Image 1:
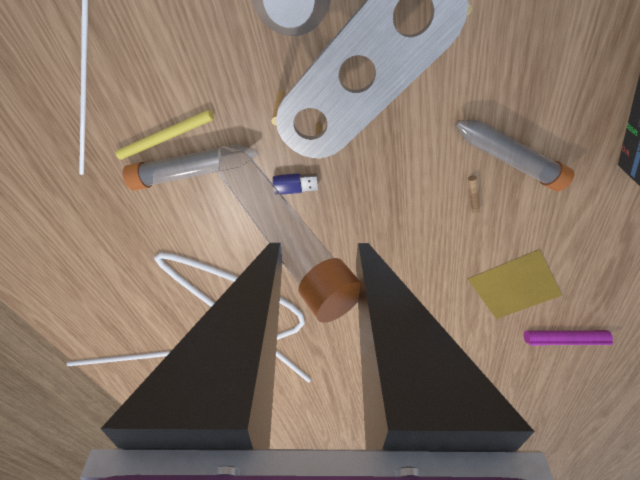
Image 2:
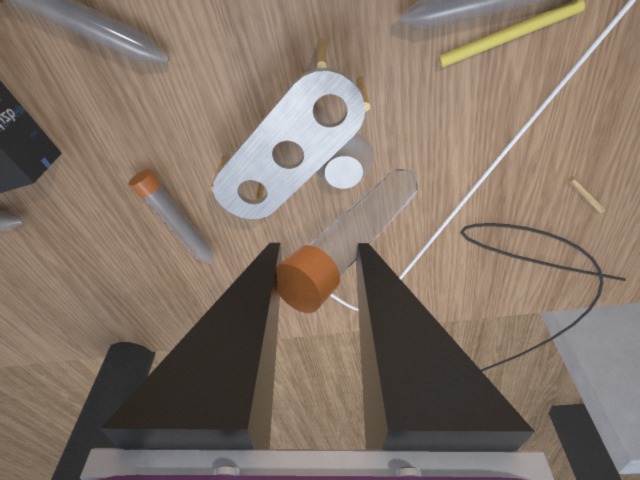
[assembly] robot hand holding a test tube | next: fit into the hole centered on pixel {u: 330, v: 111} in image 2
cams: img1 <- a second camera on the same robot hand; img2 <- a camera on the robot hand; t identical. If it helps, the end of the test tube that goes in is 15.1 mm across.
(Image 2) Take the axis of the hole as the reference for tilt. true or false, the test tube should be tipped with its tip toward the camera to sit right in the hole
true
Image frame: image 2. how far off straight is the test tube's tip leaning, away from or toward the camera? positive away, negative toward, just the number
+15.1°
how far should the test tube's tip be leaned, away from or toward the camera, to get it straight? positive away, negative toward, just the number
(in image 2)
-15.1°
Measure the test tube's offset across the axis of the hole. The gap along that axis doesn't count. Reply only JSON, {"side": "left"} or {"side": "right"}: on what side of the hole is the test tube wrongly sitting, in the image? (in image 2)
{"side": "right"}
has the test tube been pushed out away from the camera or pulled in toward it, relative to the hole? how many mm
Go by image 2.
pushed out away from the camera, 18 mm
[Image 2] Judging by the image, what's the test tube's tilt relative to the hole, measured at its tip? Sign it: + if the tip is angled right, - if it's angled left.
30.1°
